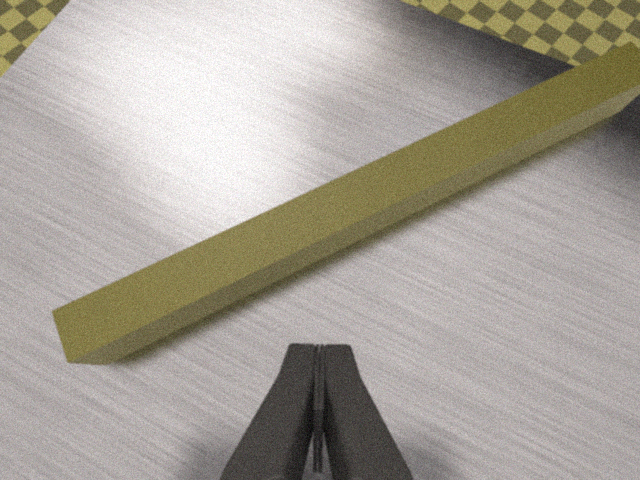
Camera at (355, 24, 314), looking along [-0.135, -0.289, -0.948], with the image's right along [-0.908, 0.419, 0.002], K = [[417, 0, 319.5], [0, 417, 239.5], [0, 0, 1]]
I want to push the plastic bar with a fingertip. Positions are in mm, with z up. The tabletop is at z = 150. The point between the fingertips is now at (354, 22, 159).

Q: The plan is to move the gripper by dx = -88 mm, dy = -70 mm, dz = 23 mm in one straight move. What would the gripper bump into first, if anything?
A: The plastic bar

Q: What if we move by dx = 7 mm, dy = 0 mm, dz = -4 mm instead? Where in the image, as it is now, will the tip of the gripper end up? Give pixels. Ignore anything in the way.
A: (301, 381)
